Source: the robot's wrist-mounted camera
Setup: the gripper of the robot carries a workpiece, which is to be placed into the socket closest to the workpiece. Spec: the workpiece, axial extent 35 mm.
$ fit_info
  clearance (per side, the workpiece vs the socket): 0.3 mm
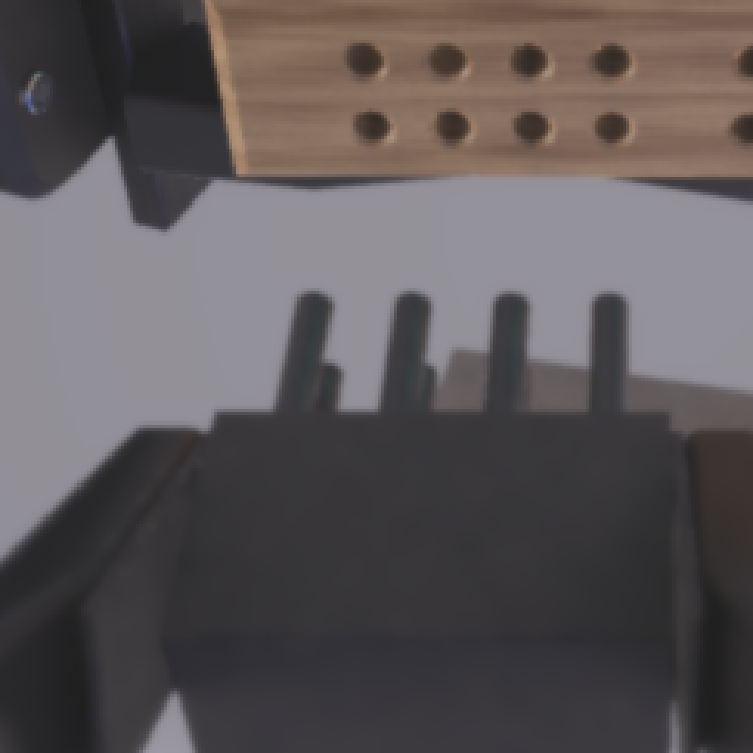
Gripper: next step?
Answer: It's lined up and straight, so push it straight in.
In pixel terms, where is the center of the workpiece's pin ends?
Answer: (465, 340)
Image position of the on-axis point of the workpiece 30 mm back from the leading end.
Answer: (433, 646)
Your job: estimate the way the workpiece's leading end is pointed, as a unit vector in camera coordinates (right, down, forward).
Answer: [0.01, -0.65, 0.76]
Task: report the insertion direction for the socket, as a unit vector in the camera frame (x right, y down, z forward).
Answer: [0.01, -0.65, 0.76]
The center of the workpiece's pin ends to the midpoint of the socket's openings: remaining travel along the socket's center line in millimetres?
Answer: 34.1 mm
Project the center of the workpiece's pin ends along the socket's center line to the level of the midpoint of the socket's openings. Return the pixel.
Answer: (490, 97)
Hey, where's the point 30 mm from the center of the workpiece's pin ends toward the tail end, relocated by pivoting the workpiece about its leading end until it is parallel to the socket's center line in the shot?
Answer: (433, 646)
